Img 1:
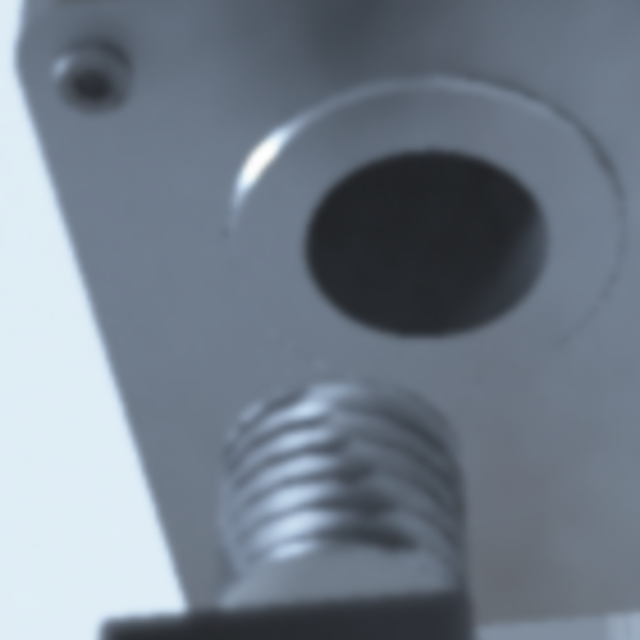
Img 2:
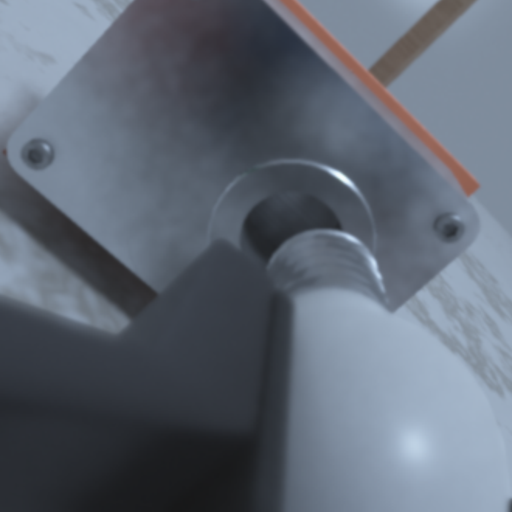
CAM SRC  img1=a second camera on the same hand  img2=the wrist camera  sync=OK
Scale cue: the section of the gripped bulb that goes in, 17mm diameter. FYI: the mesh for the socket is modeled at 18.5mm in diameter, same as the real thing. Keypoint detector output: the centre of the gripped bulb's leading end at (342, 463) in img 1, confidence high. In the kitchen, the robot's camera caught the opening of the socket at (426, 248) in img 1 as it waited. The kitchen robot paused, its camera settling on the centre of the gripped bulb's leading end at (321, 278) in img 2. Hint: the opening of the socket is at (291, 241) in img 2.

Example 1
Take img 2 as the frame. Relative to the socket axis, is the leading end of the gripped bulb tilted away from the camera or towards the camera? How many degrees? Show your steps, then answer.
If it were straight, the gripped bulb would be seen about 26° from end-on
It's seen about 30° from end-on
Its back end leans 30 - 26 = 4° away from the camera, so its leading end points towards the camera
Answer: Towards, 4°
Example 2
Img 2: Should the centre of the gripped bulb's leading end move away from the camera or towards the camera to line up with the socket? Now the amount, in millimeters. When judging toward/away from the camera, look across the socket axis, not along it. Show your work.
Img 2: leading end at (321, 278), socket at (291, 241)
Img 1: leading end at (342, 463), socket at (426, 248)
Let g be the gap along the axis, d the offset away from img 2's camera, and s the offset to the right in img 2
s ≈ 5.0 mm
In img 2 it looks 5.0 mm out along the axis: 0.4 g + 0.92 d - 0.05 s = 5.0
In img 1 it looks 14.1 mm out along the axis: 0.67 g - 0.55 d - 0.51 s = 14.1
Solving: g = 21.8 mm, d = -3.8 mm
Answer: Away, 3.8 mm
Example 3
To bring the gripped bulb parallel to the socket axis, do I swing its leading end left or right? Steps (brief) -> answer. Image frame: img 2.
Leading end at (321, 278)
30 mm back along its center line: (338, 425)
If it were straight, that would be at (324, 410)
The difference has a component of 14.9 px right
At about 9.6 px/mm, that's 14.9 / 9.6 = 1.6 mm
Its back end leans asin(1.6 / 30) = 3° that way, so its leading end points left
Answer: Right
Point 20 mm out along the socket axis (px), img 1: (433, 446)
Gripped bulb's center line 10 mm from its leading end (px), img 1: (342, 567)
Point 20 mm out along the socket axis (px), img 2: (287, 295)
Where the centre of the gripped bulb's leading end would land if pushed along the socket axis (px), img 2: (320, 222)
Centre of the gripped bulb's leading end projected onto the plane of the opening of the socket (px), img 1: (343, 245)
